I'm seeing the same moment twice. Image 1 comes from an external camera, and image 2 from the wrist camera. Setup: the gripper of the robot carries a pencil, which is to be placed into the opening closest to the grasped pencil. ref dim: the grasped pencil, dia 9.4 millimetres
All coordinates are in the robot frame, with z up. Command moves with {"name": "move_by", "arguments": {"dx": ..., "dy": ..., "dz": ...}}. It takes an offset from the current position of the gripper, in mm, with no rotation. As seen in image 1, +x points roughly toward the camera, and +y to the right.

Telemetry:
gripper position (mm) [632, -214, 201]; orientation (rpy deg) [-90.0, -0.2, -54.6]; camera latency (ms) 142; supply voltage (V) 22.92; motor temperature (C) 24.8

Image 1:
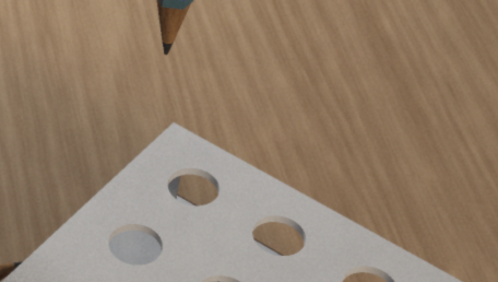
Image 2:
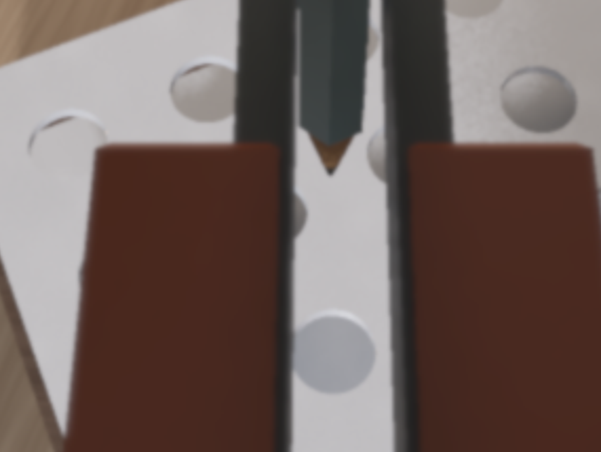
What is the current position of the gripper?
[632, -214, 201]

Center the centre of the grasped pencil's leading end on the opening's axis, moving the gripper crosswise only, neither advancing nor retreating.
{"name": "move_by", "arguments": {"dx": 1, "dy": 0, "dz": 0}}
